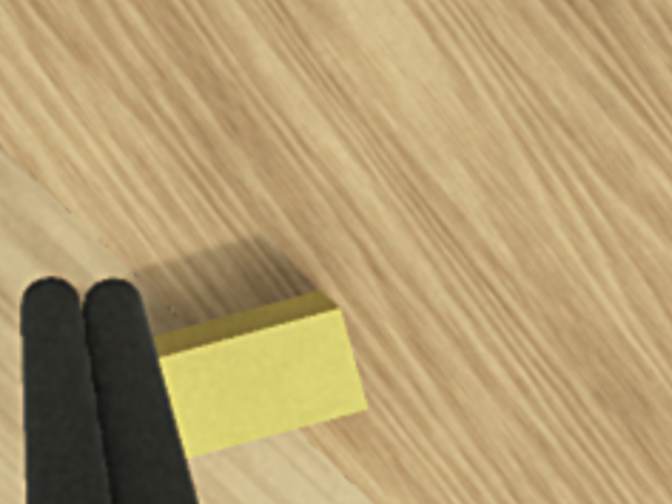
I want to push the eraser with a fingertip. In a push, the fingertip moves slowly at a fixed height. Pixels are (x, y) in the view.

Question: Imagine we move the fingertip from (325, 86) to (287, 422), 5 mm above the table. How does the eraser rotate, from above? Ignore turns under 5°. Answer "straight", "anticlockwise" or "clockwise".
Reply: clockwise
